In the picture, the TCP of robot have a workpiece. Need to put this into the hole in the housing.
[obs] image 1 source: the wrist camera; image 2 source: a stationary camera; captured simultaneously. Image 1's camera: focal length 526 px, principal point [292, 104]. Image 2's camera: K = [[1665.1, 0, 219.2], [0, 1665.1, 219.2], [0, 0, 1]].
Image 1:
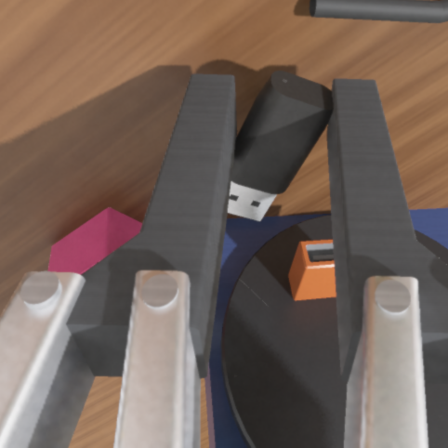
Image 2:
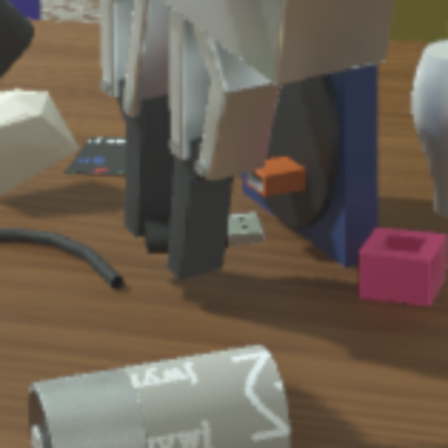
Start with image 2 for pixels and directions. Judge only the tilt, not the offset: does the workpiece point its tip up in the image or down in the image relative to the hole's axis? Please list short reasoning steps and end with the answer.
Tip at [259, 227]
30 mm back along its center line: [170, 234]
If it were straight, that would be at [176, 243]
The difference has a component of 9.3 px up in the image
At about 3.05 px/mm, that's 9.3 / 3.05 = 3.0 mm
Its tail end leans asin(3.0 / 30) = 6° that way, so its tip points down in the image
Answer: down
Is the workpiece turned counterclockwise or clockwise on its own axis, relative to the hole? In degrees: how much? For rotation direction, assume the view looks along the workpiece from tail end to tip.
clockwise, 12°
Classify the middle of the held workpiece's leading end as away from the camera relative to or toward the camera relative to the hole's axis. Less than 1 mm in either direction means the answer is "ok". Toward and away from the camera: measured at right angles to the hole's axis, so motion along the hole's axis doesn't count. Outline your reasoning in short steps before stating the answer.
Image 2: tip at [259, 227], hole at [255, 180]
Image 1: tip at [236, 208], hole at [331, 251]
Let g be the gap along the axis, d the offset away from image 2's camera, and s the offset downward in image 2
s ≈ 16.1 mm
In image 2 it looks 1.1 mm out along the axis: 0.92 g + 0.39 d - 0.01 s = 1.1
In image 1 it looks -24.2 mm across the axis (right is positive): 0.56 d - 0.83 s = -24.2
Solving: g = 9.6 mm, d = -19.4 mm
Answer: toward
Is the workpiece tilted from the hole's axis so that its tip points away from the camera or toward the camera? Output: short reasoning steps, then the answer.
If it were straight, the workpiece would be seen about 67° from end-on
It's seen about 79° from end-on
Its tail end leans 79 - 67 = 12° away from the camera, so its tip points toward the camera
Answer: toward
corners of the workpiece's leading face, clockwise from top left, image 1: [213, 193], [261, 207], [260, 222], [211, 208]
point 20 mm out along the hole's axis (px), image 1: [352, 201]
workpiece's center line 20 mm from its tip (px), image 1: [268, 152]
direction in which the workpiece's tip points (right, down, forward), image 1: [-0.40, 0.71, 0.58]
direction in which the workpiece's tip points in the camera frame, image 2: [0.98, -0.08, 0.17]
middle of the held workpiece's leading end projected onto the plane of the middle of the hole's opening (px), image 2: [285, 222]
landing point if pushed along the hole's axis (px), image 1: [232, 231]
